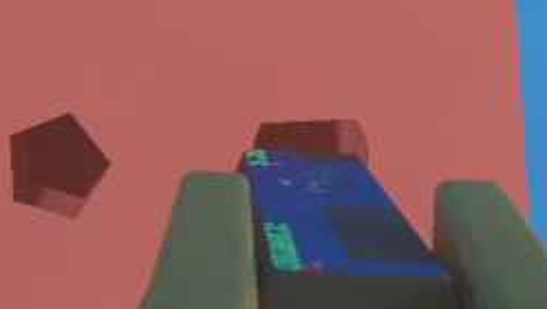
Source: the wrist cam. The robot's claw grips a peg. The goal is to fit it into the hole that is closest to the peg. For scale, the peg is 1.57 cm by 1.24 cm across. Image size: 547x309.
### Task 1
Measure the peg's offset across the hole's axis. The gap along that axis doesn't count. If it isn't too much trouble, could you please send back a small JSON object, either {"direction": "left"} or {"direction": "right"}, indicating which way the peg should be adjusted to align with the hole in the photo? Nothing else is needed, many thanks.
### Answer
{"direction": "right"}

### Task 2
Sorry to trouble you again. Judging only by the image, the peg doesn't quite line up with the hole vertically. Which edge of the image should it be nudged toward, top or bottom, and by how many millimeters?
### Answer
Bottom, 0.9 mm

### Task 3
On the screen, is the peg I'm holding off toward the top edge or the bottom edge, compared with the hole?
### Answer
top
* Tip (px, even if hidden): [299, 189]
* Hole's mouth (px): [310, 154]
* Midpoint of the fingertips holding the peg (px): [338, 275]
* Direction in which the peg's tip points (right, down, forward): [0.03, 0.05, 1.00]

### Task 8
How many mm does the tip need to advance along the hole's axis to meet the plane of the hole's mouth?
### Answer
Hard to tell when looking along the axis: probably 38 to 66 mm. A side view would help.
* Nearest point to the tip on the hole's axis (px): [333, 197]
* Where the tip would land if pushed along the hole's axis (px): [282, 148]
